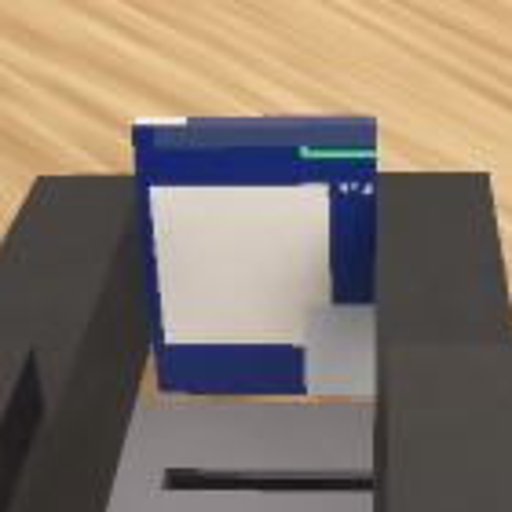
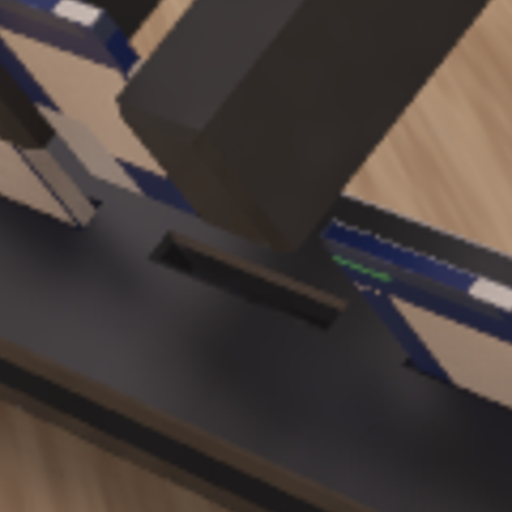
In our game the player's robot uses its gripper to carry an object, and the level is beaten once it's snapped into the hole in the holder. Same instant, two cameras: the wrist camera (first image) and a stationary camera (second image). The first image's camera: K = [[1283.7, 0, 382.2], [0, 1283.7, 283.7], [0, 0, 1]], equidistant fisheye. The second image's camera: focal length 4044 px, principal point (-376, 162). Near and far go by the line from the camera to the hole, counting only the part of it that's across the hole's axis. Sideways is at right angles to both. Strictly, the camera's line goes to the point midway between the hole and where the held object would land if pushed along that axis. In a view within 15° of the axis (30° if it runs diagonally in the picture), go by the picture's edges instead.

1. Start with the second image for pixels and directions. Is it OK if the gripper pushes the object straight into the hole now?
Yes. It's lined up and straight, so push it straight in.
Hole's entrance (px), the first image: (273, 480)
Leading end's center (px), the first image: (267, 390)
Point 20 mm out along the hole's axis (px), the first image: (264, 334)
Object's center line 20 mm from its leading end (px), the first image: (258, 228)
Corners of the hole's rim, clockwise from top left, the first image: (170, 472), (378, 474), (378, 488), (167, 485)
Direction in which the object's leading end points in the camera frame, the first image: [0.00, 0.86, 0.50]
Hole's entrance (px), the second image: (245, 280)
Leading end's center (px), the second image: (181, 200)
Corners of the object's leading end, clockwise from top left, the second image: (106, 159), (274, 226), (260, 243), (93, 176)
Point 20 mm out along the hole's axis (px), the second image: (144, 154)
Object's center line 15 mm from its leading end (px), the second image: (103, 103)
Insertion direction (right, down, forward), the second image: [0.56, 0.61, 0.57]
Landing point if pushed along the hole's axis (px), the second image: (245, 280)
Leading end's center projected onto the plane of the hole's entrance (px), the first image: (273, 480)
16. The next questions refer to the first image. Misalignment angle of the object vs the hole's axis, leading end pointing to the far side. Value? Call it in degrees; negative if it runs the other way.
0
